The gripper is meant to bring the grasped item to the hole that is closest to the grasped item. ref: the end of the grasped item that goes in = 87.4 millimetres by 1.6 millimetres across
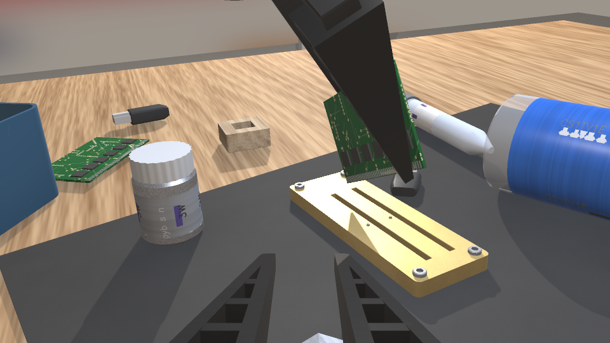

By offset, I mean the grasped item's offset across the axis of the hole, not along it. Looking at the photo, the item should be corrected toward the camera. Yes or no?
No
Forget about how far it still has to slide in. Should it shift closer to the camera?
No
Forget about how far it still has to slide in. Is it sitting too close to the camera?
Yes
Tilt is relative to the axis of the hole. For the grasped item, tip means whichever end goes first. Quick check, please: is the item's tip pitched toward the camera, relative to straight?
Yes
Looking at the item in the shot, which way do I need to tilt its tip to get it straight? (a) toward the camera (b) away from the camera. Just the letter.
b
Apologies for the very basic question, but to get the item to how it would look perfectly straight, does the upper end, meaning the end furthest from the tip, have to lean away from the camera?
No
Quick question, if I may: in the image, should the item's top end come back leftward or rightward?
It should come back 17° rightward.
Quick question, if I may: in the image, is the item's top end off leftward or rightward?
It is off 17° leftward.
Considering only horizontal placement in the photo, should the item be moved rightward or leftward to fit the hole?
It should be moved leftward.
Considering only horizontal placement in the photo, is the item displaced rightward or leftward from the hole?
It's displaced rightward.
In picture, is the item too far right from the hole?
Yes
